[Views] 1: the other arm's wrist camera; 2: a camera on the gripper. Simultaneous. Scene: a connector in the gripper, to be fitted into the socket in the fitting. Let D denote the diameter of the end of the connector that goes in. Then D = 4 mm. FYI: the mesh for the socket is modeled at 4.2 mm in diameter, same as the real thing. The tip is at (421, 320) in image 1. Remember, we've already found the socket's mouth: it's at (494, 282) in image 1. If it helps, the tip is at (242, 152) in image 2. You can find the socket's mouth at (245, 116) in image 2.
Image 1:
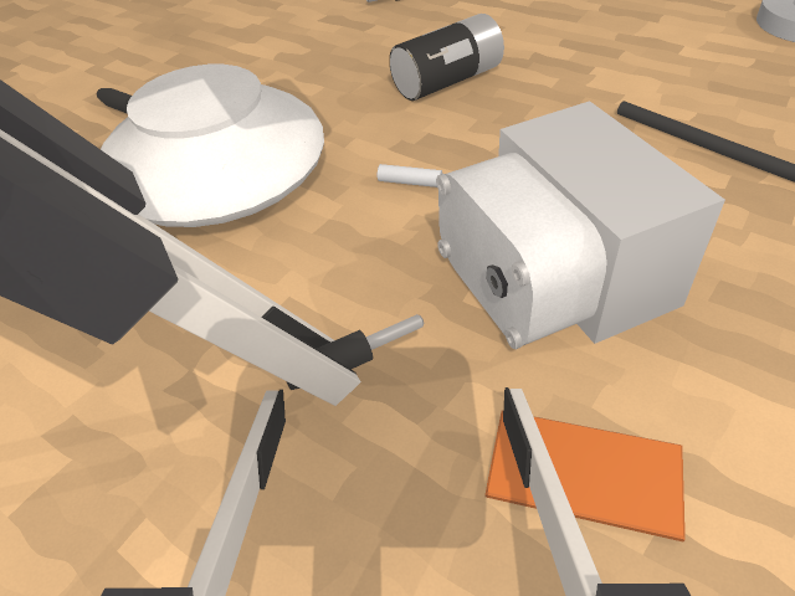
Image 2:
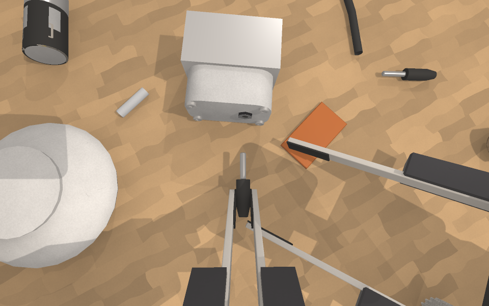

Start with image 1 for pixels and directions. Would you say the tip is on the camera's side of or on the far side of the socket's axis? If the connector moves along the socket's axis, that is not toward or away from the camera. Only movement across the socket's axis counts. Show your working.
Image 1: tip at (421, 320), socket at (494, 282)
Image 2: tip at (242, 152), socket at (245, 116)
Let g be the gap along the axis, d the offset away from image 1's camera, and s the offset downward in image 1
s ≈ 2.7 mm
In image 1 it looks 23.1 mm out along the axis: 0.92 g + 0.38 d = 23.1
In image 2 it looks 0.2 mm across the axis (right is positive): -0.65 d + 0.76 s = 0.2
Solving: g = 23.9 mm, d = 2.8 mm
=> Far side

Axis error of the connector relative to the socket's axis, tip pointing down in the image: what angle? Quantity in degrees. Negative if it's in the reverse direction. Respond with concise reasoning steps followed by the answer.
Tip at (421, 320)
20 mm back along its center line: (359, 347)
If it were straight, that would be at (357, 344)
The difference has a component of 3.4 px down in the image
At about 3.59 px/mm, that's 3.4 / 3.59 = 0.9 mm
Its tail end leans asin(0.9 / 20) = 3° that way, so its tip points up in the image
=> -3
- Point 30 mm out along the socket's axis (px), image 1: (401, 317)
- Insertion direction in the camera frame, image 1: [0.91, -0.34, 0.24]
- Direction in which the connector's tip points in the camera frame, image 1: [0.88, -0.38, 0.29]
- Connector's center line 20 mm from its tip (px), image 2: (243, 182)
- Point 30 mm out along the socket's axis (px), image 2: (242, 160)
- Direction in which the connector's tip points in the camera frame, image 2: [-0.01, -0.98, 0.19]
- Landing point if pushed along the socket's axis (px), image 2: (245, 118)
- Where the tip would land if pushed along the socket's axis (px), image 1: (494, 292)
